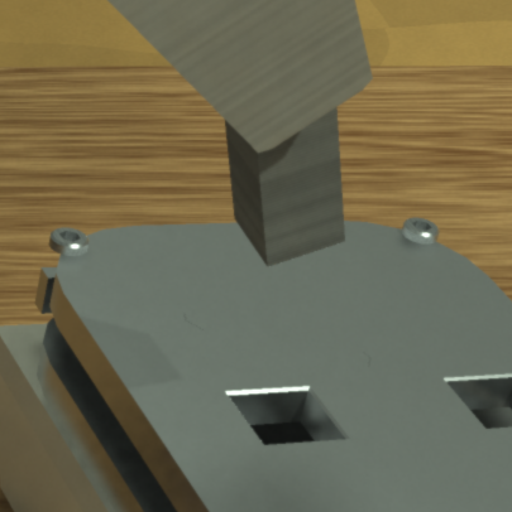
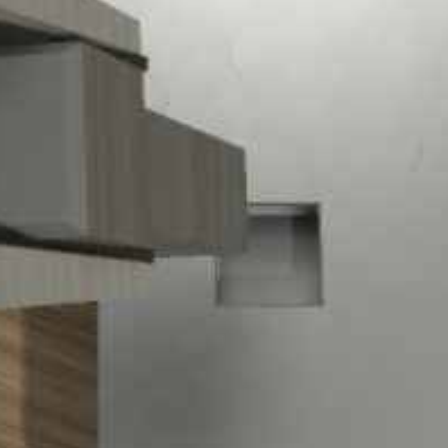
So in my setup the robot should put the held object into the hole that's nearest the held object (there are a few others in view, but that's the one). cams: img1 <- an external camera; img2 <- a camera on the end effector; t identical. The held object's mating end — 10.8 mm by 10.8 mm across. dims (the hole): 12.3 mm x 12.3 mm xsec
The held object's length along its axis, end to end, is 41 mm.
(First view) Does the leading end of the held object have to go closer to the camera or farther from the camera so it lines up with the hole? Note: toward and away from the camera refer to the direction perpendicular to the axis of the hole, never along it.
Farther
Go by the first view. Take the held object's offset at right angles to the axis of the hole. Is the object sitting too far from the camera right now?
No
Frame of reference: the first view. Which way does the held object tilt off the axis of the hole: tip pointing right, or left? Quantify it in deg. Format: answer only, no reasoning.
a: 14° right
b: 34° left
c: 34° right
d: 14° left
a
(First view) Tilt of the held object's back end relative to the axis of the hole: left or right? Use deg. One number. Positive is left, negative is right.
14
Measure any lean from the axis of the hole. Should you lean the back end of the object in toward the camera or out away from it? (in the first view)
away
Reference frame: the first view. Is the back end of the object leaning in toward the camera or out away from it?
toward
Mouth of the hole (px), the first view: [287, 415]
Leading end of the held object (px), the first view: [289, 231]
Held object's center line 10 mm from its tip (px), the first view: [284, 170]
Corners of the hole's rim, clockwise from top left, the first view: [228, 392], [308, 387], [346, 437], [265, 443]
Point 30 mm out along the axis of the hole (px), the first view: [335, 221]
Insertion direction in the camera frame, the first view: [-0.20, 0.85, 0.48]
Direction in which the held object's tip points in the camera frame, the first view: [0.07, 0.74, 0.66]
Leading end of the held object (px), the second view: [198, 204]
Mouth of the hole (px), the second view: [268, 254]
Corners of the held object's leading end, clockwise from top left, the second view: [147, 155], [246, 149], [249, 253], [150, 258]
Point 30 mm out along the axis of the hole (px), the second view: [261, 201]
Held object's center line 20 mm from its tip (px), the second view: [109, 178]
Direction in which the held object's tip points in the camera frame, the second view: [0.15, 0.00, 0.99]
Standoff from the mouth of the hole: 29 mm
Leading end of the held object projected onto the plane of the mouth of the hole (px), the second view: [214, 255]
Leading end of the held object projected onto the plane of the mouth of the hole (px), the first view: [244, 418]
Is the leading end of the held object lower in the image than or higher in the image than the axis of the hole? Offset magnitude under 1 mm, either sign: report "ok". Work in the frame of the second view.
ok
